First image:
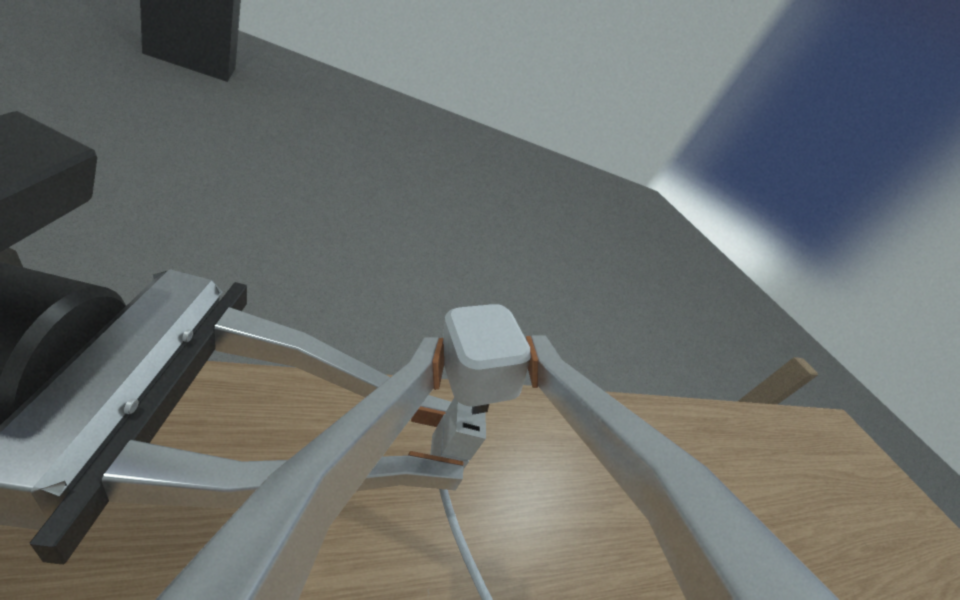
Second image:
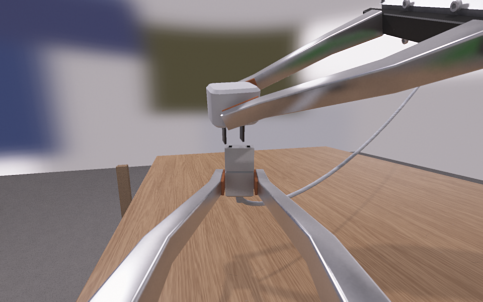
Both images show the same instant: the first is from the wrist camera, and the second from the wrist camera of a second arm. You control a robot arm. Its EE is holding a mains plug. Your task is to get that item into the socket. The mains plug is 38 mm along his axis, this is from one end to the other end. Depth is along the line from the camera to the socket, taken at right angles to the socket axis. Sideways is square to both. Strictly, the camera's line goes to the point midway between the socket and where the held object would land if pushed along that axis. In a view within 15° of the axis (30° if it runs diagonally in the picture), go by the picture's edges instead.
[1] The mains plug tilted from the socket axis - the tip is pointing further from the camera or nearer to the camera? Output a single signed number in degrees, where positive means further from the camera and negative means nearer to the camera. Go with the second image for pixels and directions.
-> 15
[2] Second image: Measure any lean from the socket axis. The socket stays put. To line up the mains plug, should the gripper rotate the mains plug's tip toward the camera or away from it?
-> Rotate the tip 15° toward the camera.
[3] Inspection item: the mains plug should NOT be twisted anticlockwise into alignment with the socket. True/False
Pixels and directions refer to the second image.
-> True
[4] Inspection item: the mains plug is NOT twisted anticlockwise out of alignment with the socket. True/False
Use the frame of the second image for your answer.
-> False
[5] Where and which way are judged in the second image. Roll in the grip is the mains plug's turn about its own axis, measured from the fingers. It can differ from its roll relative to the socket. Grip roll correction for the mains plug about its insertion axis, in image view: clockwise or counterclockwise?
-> clockwise
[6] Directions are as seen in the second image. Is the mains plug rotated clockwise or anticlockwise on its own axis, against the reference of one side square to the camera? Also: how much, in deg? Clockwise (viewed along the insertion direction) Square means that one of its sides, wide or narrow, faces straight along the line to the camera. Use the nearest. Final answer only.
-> Anticlockwise, 15°
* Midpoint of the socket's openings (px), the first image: [471, 413]
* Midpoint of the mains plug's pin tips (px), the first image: [474, 399]
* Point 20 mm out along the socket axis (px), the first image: [491, 382]
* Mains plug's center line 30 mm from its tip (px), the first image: [484, 346]
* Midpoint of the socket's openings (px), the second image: [239, 146]
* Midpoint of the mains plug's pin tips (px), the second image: [233, 141]
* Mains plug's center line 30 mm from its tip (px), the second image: [232, 98]
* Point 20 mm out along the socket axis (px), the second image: [239, 117]
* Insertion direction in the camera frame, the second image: [0.00, 0.98, 0.21]
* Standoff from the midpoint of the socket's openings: 3 mm
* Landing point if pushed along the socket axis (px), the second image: [233, 146]
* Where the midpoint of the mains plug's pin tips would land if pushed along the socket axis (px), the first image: [471, 404]
